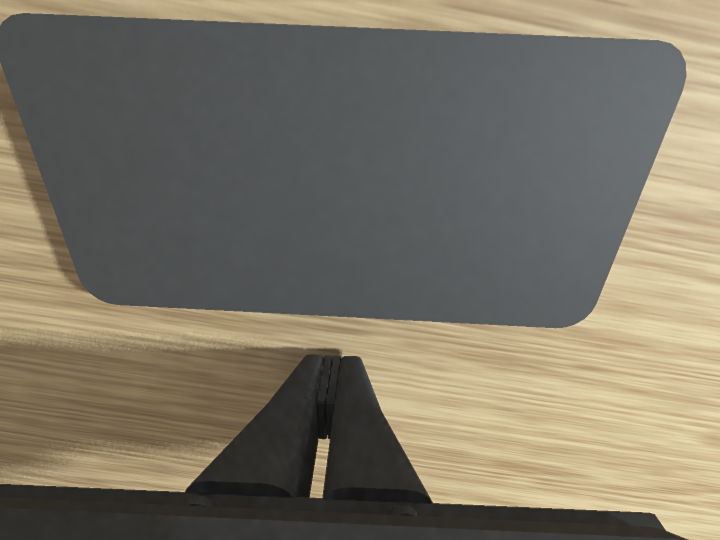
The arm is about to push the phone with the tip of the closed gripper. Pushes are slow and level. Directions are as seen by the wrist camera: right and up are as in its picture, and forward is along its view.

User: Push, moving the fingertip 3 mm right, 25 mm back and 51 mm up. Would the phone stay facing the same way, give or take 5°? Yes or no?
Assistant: Yes
